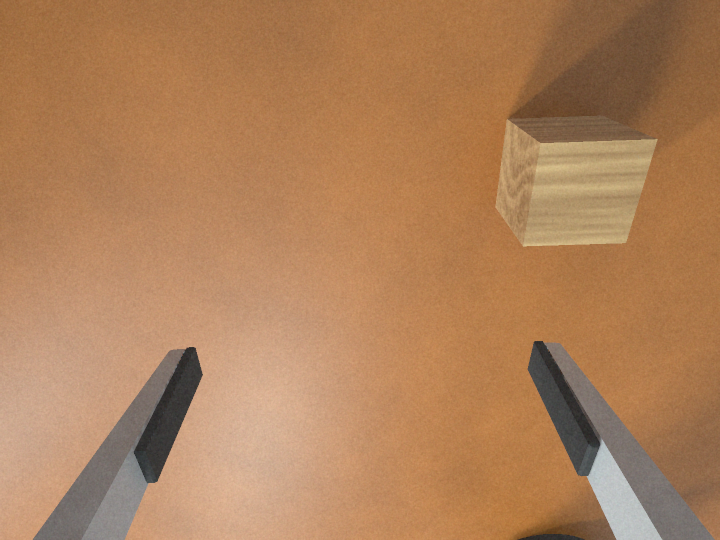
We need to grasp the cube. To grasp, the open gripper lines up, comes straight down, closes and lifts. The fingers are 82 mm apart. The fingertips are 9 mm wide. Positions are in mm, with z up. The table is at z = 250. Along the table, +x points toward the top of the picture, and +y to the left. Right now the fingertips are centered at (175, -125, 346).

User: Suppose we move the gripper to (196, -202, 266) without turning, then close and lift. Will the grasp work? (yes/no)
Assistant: yes

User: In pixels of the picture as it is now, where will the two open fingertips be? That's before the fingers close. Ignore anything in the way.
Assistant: (456, 174) and (671, 170)

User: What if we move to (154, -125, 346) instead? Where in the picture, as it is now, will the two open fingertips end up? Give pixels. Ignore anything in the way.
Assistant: (214, 419) and (514, 414)

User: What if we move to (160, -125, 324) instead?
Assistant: (230, 348) and (496, 343)

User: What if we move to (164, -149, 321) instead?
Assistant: (309, 333) and (573, 328)

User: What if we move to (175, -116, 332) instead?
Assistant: (183, 325) and (480, 320)

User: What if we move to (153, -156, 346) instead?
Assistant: (326, 421) and (626, 416)

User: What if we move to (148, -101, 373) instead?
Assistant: (76, 535) and (441, 529)

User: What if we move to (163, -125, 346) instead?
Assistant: (208, 395) and (520, 389)
